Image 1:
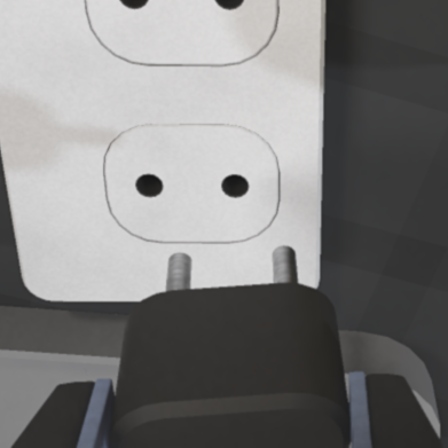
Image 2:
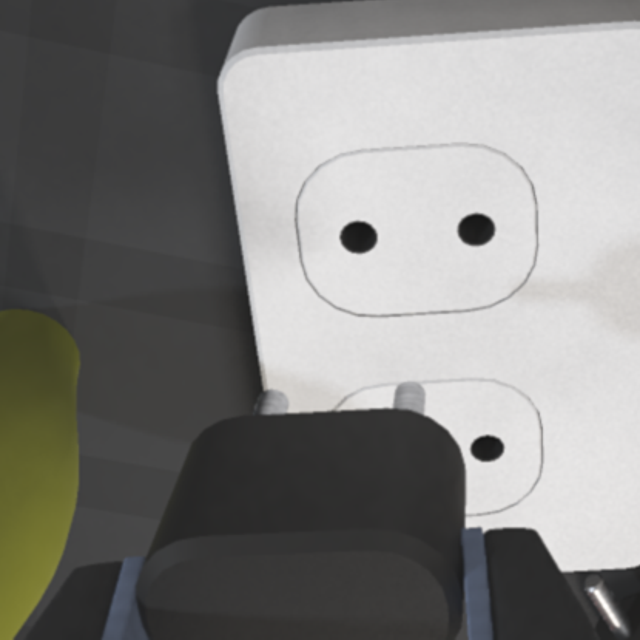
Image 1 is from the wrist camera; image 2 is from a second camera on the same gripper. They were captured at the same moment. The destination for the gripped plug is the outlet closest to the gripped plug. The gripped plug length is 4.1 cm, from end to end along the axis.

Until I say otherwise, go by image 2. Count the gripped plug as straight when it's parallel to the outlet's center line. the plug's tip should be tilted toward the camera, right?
yes

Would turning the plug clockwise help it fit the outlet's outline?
Yes.

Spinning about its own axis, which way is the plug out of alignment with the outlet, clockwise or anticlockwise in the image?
It's out anticlockwise.

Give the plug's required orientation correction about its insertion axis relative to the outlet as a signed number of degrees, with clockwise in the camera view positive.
2°

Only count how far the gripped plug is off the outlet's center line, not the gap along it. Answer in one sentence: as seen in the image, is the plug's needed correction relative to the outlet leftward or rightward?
Its needed correction is rightward.

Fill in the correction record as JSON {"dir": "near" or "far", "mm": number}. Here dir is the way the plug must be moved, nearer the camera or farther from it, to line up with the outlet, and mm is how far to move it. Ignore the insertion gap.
{"dir": "near", "mm": 7.0}

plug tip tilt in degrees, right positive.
4
